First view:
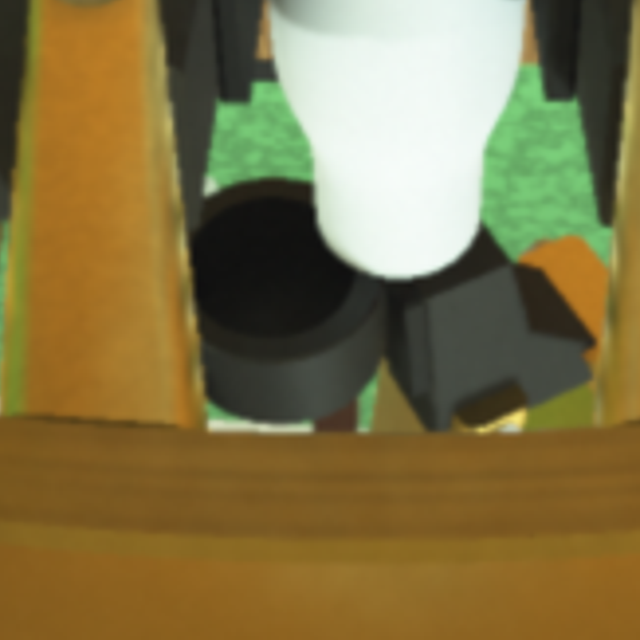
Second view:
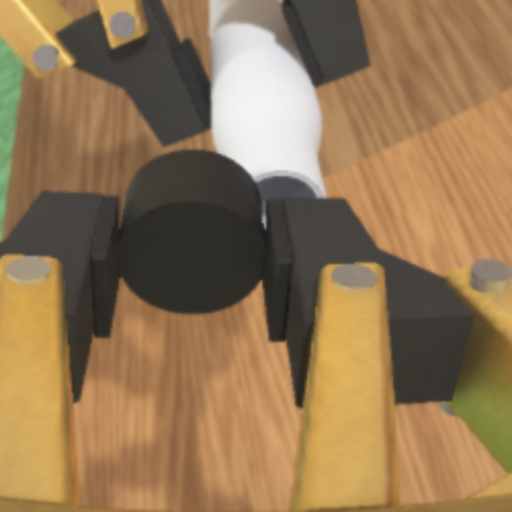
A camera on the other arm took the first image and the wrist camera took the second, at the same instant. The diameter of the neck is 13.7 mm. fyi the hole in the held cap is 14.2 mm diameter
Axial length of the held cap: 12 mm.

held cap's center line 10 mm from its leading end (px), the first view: [278, 322]
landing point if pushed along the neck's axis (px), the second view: [193, 205]
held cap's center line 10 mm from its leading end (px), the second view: [191, 251]
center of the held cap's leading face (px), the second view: [192, 205]
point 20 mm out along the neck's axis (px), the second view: [291, 307]
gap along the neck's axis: 0.1 mm
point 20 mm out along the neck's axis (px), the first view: [399, 322]
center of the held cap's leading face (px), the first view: [270, 265]
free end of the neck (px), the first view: [398, 211]
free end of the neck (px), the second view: [278, 208]
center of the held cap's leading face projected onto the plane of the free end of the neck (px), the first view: [270, 264]
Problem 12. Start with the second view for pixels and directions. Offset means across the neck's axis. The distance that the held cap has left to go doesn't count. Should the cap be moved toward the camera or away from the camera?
away from the camera
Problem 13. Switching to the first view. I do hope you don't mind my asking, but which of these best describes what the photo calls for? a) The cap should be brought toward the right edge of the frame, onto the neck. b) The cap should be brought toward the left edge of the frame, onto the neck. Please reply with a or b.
a
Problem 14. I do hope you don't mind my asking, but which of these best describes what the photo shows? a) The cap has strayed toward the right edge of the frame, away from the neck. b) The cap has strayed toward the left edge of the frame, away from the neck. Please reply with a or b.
b
